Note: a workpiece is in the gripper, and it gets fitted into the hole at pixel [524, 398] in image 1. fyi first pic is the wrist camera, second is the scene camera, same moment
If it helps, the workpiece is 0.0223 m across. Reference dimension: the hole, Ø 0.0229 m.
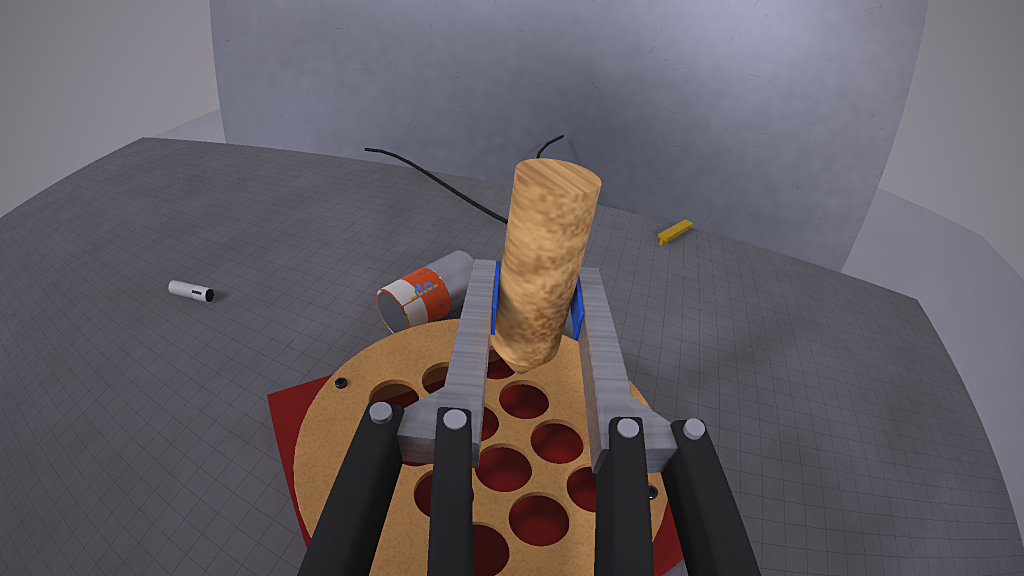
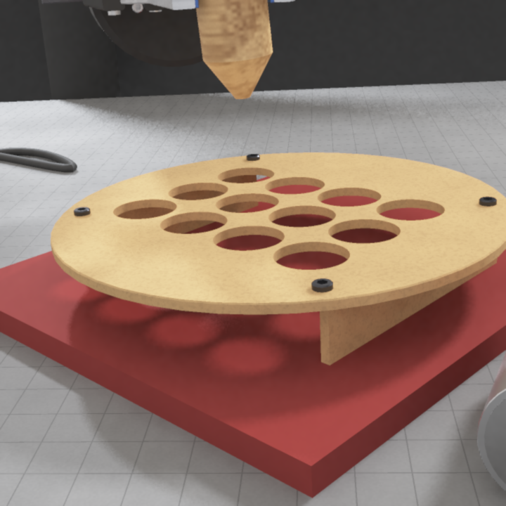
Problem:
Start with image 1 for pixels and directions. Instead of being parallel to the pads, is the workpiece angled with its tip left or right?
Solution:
Left

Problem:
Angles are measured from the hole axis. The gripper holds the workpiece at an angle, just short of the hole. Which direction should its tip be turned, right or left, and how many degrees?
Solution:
Right, 3 degrees

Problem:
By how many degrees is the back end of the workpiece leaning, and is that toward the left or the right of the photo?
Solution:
3°, toward the right.

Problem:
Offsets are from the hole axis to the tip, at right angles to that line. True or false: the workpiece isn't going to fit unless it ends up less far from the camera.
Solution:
False

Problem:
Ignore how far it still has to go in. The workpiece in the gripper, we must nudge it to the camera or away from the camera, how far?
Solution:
Away from the camera, 20.7 mm.
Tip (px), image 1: (519, 369)
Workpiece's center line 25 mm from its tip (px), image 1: (531, 314)
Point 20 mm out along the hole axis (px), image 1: (528, 368)
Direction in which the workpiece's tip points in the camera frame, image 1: [-0.13, 0.80, 0.59]
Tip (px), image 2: (242, 97)
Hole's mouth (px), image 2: (248, 237)
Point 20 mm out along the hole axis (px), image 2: (244, 177)
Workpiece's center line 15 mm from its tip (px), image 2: (237, 50)
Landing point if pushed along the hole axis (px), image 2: (250, 216)
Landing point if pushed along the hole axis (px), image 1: (511, 435)
